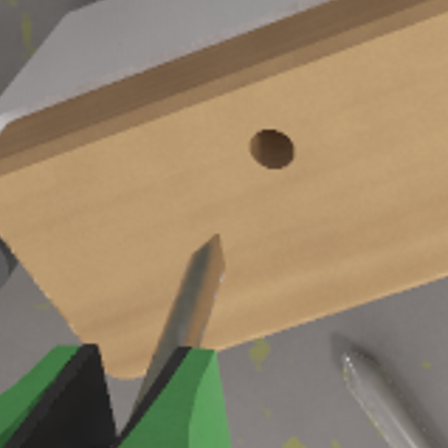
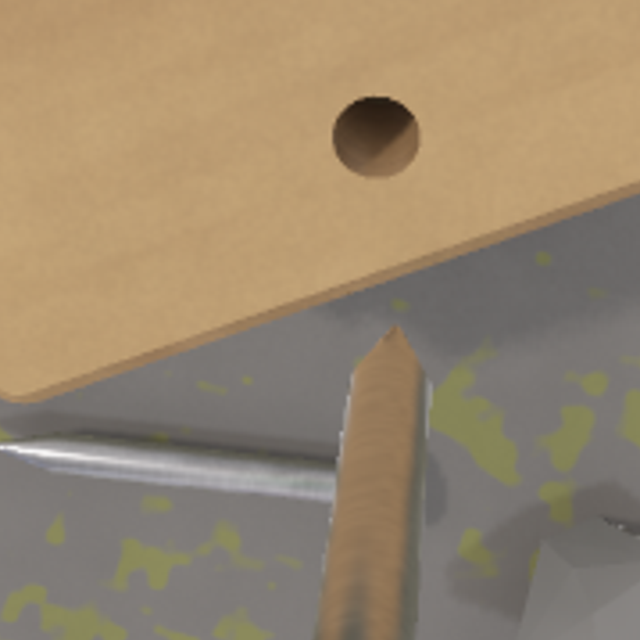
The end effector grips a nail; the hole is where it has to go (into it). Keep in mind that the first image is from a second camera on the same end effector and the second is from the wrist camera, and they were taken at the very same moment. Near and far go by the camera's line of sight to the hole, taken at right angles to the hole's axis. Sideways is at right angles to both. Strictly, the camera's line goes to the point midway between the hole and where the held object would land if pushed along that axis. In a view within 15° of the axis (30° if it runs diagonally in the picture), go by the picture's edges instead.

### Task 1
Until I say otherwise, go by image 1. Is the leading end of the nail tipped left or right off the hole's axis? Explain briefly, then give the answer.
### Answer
Leading end at (217, 235)
20 mm back along its center line: (186, 323)
If it were straight, that would be at (178, 324)
The difference has a component of 6.9 px right
At about 8.6 px/mm, that's 6.9 / 8.6 = 0.8 mm
Its tail end leans asin(0.8 / 20) = 2° that way, so its leading end points left
=> left
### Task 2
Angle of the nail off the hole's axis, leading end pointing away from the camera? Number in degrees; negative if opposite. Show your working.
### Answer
Leading end at (217, 235)
20 mm back along its center line: (186, 323)
If it were straight, that would be at (178, 324)
The difference has a component of 3.5 px closer to the camera
At about 6.39 px/mm, that's 3.5 / 6.39 = 0.5 mm
Its tail end leans asin(0.5 / 20) = 1° that way, so its leading end points farther from the camera
=> 1
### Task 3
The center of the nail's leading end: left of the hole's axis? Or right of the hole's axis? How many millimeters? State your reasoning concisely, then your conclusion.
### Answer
Leading end at (217, 235), hole at (272, 149)
Gap along the axis ≈ 27.3 mm
Pushed straight in, it lands at (259, 137)
Its miss has a component of 15.8 px left
Scale that way ≈ 6.94 px/mm
Offset = 15.8 / 6.94 = 2.3 mm
=> left, 2.3 mm
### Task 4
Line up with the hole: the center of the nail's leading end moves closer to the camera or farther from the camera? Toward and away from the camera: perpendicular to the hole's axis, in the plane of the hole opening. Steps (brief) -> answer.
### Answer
Image 1: leading end at (217, 235), hole at (272, 149)
Image 2: leading end at (396, 330), hole at (376, 137)
Let g be the gap along the axis, d the offset away from image 1's camera, and s the offset to the right in image 1
s ≈ -2.3 mm
In image 1 it looks 13.5 mm out along the axis: 0.53 g + 0.85 d + 0.01 s = 13.5
In image 2 it looks 11.9 mm out along the axis: 0.37 g - 0.84 d - 0.4 s = 11.9
Solving: g = 27.2 mm, d = -1.1 mm
=> farther
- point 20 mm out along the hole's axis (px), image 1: (243, 219)
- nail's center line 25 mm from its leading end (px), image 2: (370, 577)
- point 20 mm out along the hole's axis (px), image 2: (372, 250)
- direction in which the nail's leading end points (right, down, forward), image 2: [0.11, -0.32, 0.94]
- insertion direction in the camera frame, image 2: [0.06, -0.31, 0.95]
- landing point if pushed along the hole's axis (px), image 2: (396, 161)
